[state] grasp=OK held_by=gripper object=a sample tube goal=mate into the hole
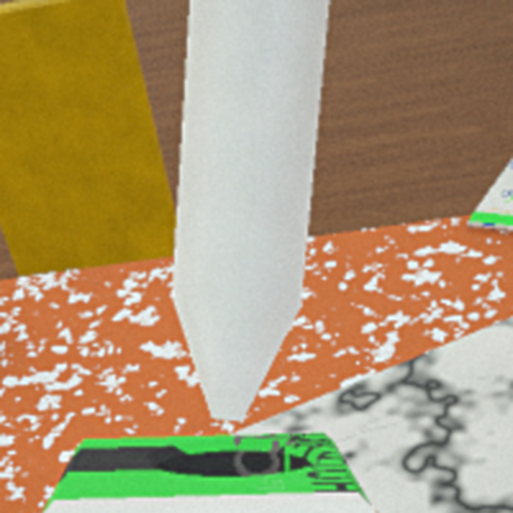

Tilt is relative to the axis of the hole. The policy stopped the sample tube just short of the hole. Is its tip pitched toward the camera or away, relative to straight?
Its tip is pitched toward the camera.
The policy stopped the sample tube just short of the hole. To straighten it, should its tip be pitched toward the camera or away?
Its tip should be pitched away from the camera.
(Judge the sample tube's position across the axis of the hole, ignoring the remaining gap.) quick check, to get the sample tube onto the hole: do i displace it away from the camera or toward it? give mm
toward the camera, 31 mm
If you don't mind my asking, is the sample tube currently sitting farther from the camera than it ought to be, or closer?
farther
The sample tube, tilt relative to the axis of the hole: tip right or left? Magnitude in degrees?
5.6° left
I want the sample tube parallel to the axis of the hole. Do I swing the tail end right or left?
Left
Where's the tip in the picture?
[227, 418]
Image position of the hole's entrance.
[233, 456]
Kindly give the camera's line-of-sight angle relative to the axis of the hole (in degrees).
78.0
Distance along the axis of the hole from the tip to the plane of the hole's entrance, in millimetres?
0 mm
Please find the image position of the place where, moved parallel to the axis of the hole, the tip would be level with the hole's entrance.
[227, 421]
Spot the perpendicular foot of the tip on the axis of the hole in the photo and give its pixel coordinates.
[233, 453]
